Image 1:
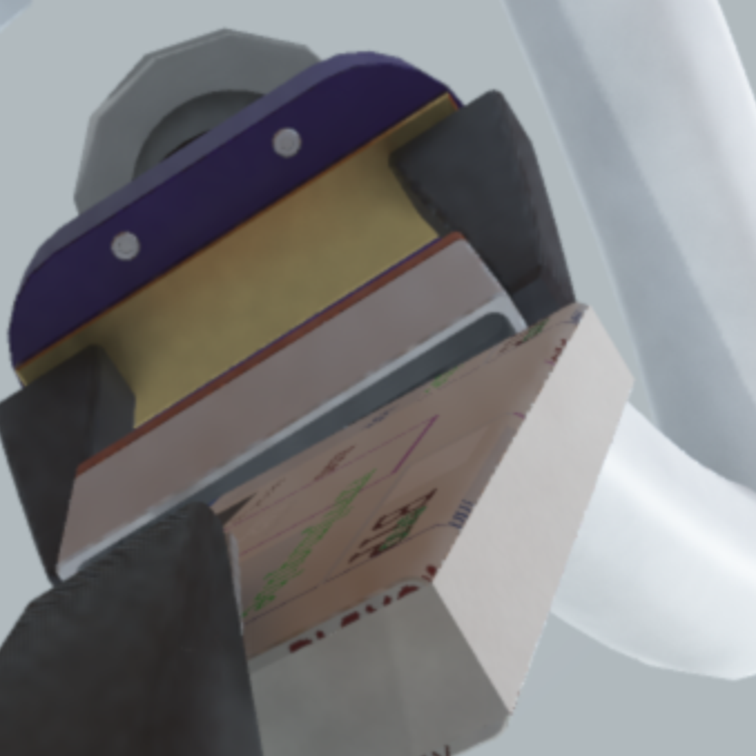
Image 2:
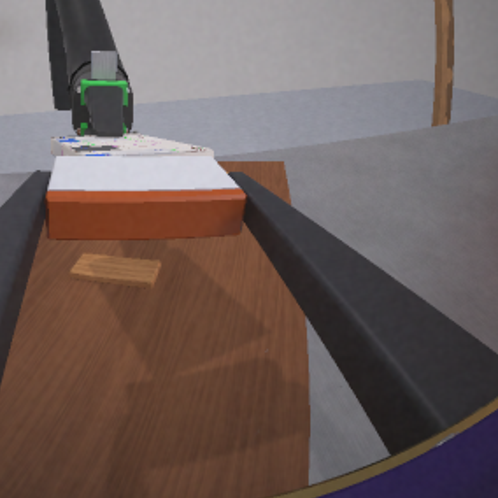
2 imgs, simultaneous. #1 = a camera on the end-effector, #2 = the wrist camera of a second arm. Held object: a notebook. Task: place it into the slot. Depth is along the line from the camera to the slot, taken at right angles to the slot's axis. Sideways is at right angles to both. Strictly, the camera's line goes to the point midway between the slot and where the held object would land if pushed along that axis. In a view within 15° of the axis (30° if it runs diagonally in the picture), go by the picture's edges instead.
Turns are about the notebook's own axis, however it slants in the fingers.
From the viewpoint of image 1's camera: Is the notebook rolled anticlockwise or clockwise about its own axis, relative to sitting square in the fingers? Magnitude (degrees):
anticlockwise, 1°

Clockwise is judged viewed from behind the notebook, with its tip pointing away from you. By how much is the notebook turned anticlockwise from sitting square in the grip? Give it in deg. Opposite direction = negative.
1

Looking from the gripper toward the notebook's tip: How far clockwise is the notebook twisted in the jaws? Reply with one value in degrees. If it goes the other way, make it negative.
-1

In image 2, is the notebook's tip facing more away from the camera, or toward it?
toward
